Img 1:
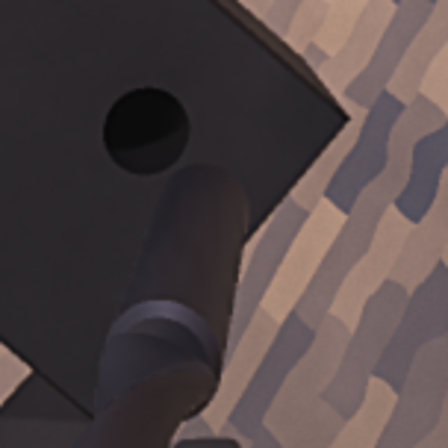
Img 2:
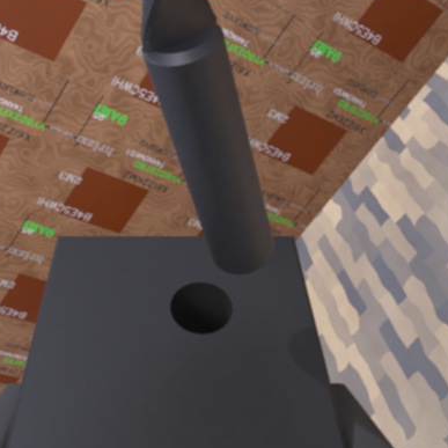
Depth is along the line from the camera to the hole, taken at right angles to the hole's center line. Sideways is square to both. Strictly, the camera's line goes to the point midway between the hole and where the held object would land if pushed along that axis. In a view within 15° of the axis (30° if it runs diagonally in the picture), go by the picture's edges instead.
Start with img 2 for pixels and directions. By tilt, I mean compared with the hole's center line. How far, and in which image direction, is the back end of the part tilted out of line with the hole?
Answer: 13° to the left

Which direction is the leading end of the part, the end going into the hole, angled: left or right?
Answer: right

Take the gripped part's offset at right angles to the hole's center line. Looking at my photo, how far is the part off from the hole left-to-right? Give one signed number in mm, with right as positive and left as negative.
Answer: +4.7 mm

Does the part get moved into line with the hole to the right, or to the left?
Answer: left

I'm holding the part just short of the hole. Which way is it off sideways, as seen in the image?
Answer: Right.

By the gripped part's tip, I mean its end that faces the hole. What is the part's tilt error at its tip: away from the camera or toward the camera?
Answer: The tip is off by 8° away from the camera.

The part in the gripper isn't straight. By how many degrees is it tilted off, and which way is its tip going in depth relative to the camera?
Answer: 8°, tip away from the camera
